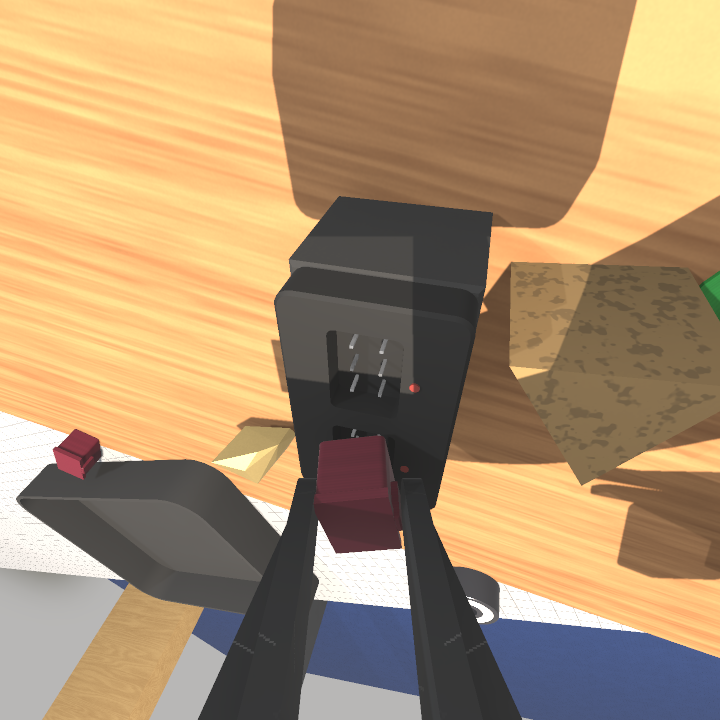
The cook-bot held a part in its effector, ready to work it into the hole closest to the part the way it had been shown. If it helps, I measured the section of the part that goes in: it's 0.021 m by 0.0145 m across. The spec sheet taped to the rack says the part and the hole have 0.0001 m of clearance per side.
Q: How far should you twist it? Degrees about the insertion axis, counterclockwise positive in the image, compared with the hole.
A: -10
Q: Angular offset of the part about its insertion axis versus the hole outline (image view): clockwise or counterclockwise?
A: counterclockwise
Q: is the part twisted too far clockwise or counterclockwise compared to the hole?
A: counterclockwise
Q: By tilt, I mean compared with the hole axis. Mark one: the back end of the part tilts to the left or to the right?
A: right
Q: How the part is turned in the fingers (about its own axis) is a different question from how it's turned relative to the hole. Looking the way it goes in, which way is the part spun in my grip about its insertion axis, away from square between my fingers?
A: Counterclockwise
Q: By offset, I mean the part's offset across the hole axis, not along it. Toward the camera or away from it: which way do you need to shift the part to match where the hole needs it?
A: Away
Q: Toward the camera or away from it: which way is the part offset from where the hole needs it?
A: Toward
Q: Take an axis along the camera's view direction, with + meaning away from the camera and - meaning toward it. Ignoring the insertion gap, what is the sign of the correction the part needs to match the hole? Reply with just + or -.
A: +
